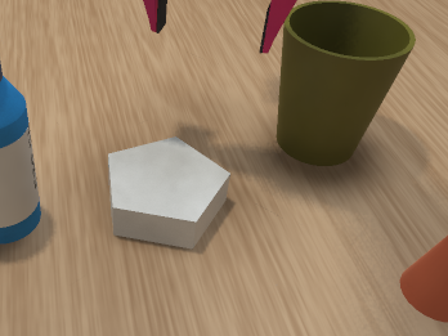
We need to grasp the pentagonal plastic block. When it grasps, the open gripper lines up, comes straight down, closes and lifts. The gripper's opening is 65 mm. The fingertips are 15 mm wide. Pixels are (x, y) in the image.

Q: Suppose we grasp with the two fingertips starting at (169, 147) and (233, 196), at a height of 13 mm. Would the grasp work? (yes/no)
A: yes
